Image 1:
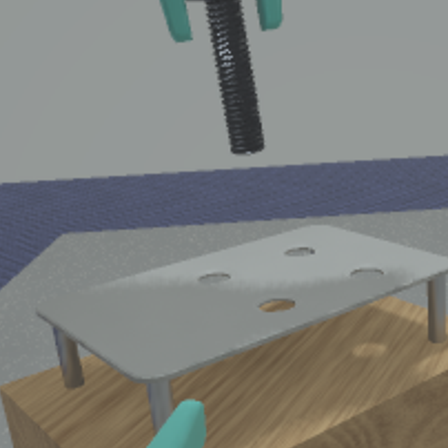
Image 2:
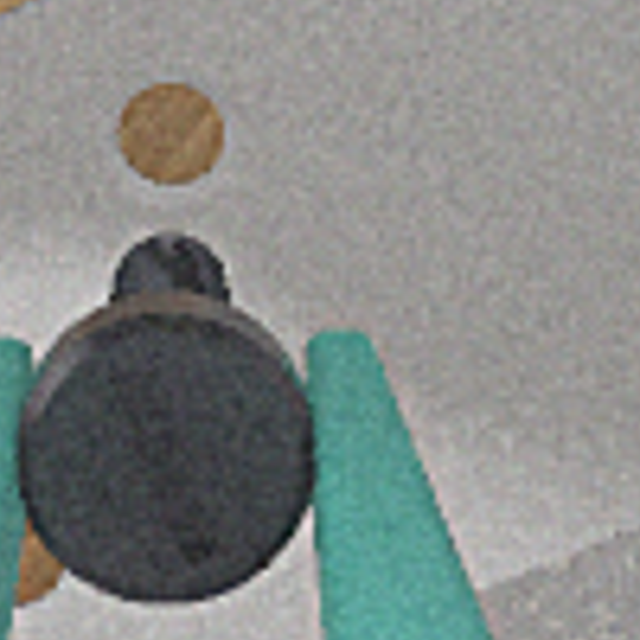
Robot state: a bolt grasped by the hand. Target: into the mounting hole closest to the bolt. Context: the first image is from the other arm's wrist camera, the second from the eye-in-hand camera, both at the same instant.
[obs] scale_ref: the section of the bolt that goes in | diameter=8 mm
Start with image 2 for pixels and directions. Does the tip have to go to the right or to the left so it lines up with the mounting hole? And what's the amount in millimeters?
2.8 mm left

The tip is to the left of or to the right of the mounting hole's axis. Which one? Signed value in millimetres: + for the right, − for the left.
2.8

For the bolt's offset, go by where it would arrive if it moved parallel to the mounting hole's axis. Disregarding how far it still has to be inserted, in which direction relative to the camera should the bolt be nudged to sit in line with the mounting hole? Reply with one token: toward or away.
away

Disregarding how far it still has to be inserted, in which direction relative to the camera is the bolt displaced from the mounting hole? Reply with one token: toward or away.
toward

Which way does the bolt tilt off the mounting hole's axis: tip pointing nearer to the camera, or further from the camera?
further

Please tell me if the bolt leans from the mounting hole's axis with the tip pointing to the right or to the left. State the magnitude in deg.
3° left

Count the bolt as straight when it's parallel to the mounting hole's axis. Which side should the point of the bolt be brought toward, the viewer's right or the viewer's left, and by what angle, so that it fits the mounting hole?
The viewer's right, 3°
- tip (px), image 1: x=248, y=149
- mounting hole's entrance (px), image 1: x=276, y=302
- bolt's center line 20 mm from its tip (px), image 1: x=232, y=57
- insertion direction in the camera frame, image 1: [0.05, 0.93, 0.36]
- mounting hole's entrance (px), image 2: x=170, y=137
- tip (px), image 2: x=170, y=289
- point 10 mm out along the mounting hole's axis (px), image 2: x=159, y=174
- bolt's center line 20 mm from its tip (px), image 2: x=168, y=368
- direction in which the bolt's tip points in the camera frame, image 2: [-0.02, -0.12, 0.99]
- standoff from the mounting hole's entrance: 37.2 mm
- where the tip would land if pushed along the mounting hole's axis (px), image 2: x=207, y=129
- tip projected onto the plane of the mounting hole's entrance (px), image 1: x=264, y=305
